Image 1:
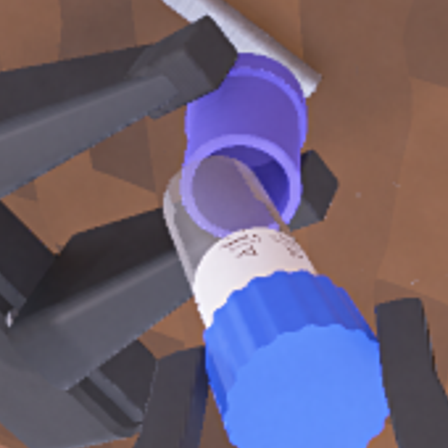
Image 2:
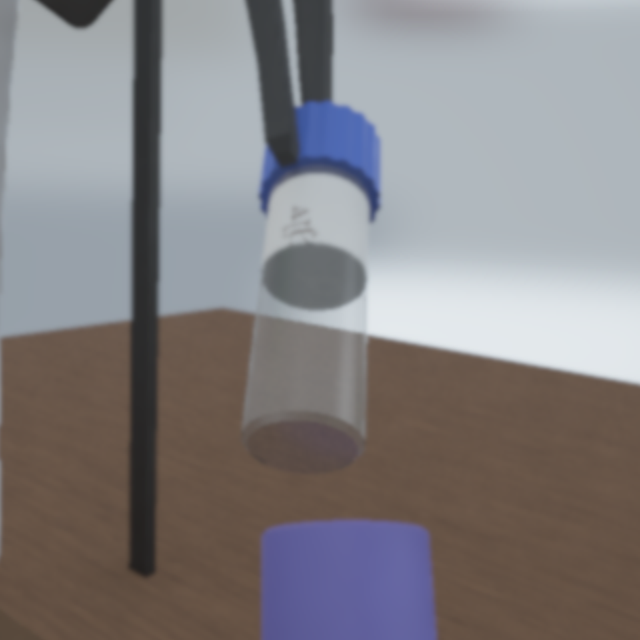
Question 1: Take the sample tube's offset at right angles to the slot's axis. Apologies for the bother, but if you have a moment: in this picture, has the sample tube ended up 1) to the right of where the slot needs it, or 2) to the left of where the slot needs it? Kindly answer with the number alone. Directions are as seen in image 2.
2
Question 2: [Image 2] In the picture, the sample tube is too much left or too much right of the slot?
Too much left
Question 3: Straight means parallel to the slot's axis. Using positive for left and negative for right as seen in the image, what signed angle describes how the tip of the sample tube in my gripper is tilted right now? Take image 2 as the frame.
4°
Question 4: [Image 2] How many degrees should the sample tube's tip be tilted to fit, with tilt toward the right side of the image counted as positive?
4°
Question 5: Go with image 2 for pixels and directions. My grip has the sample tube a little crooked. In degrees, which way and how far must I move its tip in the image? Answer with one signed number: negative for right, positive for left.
-4°
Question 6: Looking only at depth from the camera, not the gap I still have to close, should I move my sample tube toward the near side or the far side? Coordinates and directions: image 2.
Toward the far side.
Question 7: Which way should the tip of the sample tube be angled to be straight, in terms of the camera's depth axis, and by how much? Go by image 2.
Away from the camera, 15°
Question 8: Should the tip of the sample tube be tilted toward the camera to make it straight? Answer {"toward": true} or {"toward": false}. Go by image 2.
{"toward": false}
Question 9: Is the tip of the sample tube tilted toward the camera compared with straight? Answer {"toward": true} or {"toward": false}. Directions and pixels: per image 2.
{"toward": true}
